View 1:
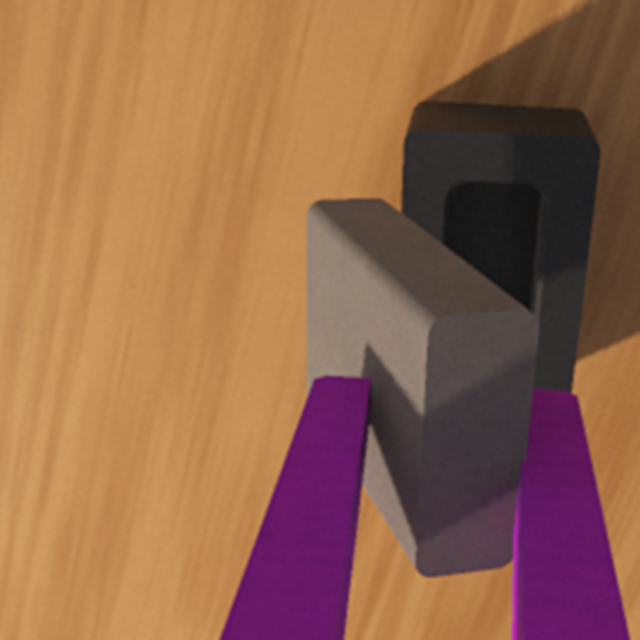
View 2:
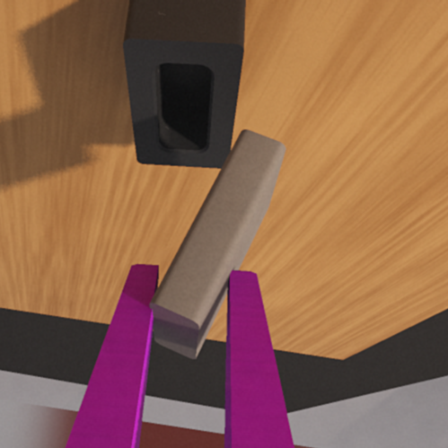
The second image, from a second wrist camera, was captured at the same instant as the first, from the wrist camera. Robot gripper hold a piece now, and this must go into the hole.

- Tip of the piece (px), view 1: (347, 305)
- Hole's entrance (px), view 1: (490, 289)
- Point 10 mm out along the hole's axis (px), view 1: (491, 308)
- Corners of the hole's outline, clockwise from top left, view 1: (450, 181), (547, 186), (527, 388), (439, 382)
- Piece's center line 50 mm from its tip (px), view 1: (464, 438)
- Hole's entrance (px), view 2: (182, 113)
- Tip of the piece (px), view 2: (255, 172)
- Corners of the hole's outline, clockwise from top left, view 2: (154, 64), (212, 67), (206, 152), (159, 150)
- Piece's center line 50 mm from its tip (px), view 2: (180, 322)
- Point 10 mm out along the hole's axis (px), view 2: (180, 140)
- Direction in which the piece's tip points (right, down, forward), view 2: [0.43, -0.85, 0.30]
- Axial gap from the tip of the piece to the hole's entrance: 18.0 mm
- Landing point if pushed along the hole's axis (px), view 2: (257, 122)
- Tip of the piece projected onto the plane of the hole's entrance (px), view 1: (358, 269)

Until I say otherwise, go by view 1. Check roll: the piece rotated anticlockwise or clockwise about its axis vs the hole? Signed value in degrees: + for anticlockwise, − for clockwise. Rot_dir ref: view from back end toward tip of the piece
-0.4

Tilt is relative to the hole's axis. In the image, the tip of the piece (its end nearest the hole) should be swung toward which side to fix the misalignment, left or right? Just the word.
right

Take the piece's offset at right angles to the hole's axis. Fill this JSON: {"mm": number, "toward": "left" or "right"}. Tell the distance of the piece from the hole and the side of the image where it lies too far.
{"mm": 22.1, "toward": "left"}

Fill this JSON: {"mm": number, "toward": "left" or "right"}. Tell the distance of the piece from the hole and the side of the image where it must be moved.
{"mm": 22.1, "toward": "right"}

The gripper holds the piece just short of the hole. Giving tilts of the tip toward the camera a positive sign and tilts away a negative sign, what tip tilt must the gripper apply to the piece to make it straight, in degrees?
+3.3°

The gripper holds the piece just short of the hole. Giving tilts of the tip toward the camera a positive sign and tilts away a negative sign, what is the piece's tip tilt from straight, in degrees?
-3.3°

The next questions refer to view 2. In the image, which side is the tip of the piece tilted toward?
Right

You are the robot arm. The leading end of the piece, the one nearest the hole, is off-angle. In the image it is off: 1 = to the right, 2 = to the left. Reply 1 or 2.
1
